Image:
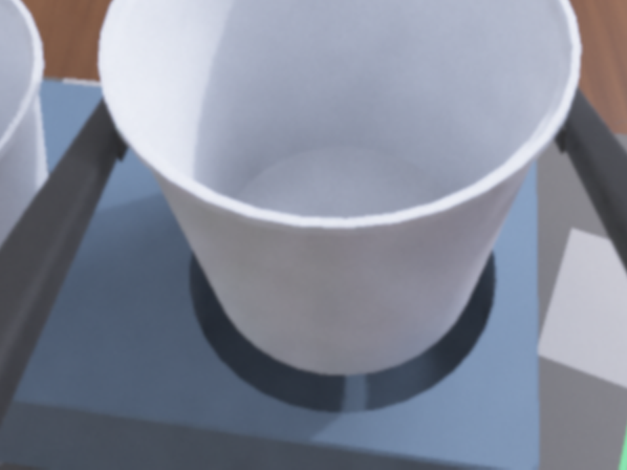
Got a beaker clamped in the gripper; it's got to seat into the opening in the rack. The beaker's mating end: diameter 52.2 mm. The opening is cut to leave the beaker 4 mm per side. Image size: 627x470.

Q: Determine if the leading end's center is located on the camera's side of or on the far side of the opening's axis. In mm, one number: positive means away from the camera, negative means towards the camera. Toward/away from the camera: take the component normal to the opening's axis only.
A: 2.9

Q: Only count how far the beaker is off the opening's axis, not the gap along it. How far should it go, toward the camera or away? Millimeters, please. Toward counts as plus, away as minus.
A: +2.9 mm
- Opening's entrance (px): (341, 261)
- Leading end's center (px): (343, 248)
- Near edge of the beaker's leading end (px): (346, 374)
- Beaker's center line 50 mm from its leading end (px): (338, 77)
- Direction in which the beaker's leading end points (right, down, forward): [0.03, 0.73, 0.69]
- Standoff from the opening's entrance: 0.2 mm
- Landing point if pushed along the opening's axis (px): (343, 249)
